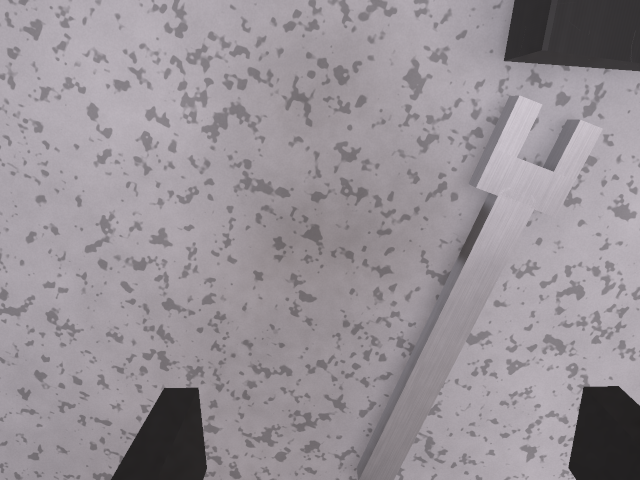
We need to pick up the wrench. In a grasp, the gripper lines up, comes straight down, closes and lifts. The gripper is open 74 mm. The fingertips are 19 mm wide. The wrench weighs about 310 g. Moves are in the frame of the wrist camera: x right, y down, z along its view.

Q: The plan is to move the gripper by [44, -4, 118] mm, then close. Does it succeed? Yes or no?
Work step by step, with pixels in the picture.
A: Open fingertips: [363, 311] and [520, 310]
Their height above the table: 4 mm
Way in: clear.
The fingers overlap it by 6 mm from their tips.
Width at the pads: 24 mm
Once gripped, the pads press on it head-on.
Weight: about 310 g
Center of mass: [458, 306], 4 mm horizontally from the middle of where it's gripped
The pads can hold that.
Answer: Yes

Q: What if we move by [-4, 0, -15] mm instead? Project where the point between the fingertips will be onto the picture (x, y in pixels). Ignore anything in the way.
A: [380, 465]

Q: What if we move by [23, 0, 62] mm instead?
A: [427, 348]

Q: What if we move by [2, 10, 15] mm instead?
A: [387, 443]

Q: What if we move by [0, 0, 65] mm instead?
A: [358, 346]
